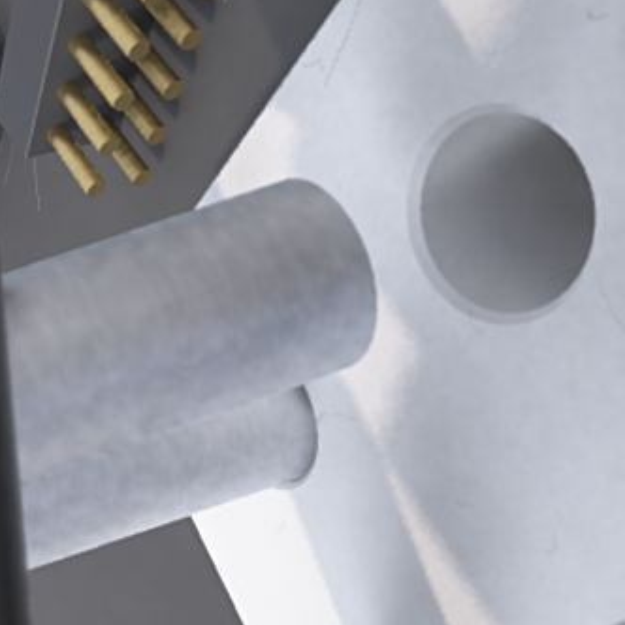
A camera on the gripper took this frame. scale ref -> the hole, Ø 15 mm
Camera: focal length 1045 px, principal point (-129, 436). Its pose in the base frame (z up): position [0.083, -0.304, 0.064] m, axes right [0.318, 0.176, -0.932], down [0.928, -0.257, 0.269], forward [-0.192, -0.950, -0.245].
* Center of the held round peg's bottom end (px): (310, 275)
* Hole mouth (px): (492, 217)
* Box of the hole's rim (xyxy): [413, 113, 587, 315]
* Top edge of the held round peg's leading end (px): (280, 180)
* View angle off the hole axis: 44°
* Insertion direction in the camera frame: [0.93, -0.27, 0.25]
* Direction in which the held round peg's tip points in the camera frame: [0.94, -0.33, 0.11]
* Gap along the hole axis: 13.6 mm
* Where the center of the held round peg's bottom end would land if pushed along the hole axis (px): (457, 234)
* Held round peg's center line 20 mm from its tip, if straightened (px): (72, 341)
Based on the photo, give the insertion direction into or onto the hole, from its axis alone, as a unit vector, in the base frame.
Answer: [0.00, 0.00, -1.00]
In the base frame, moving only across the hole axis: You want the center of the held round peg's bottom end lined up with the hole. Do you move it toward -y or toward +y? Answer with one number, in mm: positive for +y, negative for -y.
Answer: 3.5
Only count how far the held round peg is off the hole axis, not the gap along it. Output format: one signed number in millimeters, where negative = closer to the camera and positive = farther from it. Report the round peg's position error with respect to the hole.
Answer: 3.5
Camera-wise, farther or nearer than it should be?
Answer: Farther
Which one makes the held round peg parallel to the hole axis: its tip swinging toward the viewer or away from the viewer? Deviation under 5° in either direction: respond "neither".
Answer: Away
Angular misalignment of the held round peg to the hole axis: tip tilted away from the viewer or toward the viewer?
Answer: Toward
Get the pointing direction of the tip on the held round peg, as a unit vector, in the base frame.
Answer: [-0.03, 0.14, -0.99]
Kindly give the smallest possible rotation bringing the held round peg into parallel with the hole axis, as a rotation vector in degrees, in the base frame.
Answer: [-8, -2, 0]
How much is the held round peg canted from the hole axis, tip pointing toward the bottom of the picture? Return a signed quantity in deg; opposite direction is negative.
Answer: -4
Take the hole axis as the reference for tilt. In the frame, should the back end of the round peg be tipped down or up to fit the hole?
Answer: up
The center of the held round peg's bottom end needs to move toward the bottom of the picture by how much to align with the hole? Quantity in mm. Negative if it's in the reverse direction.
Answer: -0.5
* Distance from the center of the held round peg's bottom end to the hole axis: 3.6 mm
